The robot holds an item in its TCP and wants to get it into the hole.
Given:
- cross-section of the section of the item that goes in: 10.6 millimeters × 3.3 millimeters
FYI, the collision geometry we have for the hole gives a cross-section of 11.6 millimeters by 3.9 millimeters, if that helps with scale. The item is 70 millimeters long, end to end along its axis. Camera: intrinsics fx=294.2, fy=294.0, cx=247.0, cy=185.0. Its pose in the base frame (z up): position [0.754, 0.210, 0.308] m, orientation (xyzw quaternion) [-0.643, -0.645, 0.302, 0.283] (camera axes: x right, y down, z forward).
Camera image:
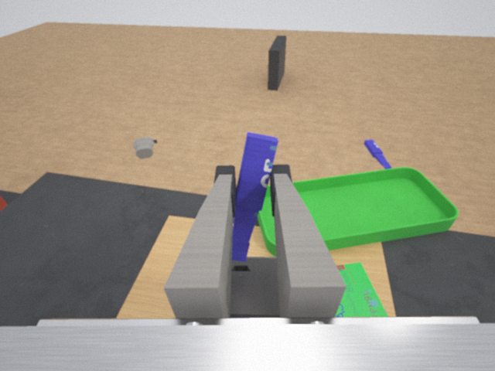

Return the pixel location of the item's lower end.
(236, 258)
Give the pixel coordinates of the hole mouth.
(240, 268)
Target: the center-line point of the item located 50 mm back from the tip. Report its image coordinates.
(254, 176)
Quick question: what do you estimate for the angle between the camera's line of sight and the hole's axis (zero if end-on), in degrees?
33°
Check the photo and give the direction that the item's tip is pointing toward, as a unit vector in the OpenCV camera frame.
[-0.19, 0.90, 0.39]
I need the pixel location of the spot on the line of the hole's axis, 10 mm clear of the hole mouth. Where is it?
(240, 258)
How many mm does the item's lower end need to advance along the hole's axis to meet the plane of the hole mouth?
12.0 mm
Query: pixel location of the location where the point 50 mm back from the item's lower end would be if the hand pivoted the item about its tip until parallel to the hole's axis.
(230, 192)
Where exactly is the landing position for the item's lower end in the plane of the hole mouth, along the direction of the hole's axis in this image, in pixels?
(237, 271)
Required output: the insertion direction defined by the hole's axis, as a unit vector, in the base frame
[0.00, 0.00, -1.00]
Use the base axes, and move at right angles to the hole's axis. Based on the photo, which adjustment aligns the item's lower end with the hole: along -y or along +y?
+y
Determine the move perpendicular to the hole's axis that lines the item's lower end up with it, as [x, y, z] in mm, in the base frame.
[-1.8, 2.1, 0.0]
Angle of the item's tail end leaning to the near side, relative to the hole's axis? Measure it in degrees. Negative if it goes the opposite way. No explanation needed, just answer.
-17
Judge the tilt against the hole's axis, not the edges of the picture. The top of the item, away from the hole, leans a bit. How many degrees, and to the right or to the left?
14° to the right
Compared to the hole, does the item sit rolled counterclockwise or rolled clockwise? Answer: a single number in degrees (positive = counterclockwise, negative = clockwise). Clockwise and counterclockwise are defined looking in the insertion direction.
+2
